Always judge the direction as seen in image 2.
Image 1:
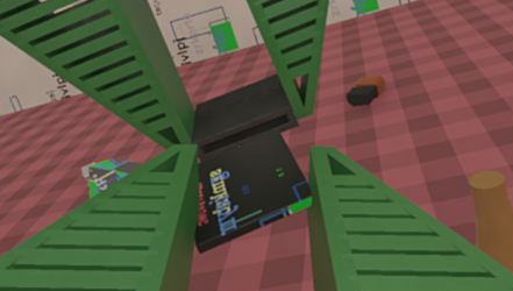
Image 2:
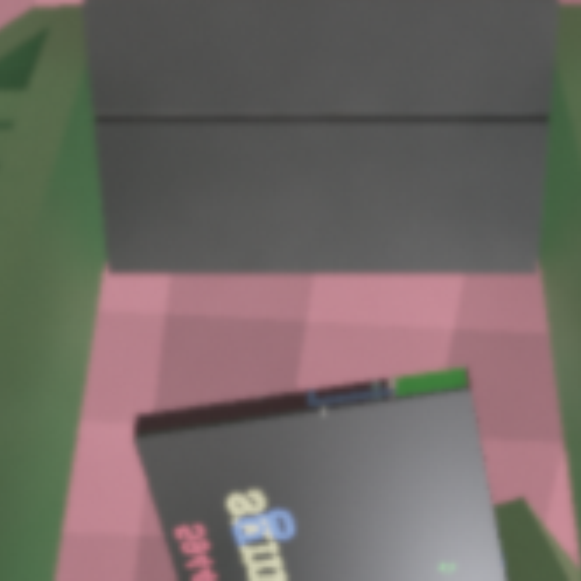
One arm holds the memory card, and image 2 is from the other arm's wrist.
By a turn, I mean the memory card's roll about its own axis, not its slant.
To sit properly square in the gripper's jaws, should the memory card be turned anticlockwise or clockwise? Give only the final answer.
anticlockwise
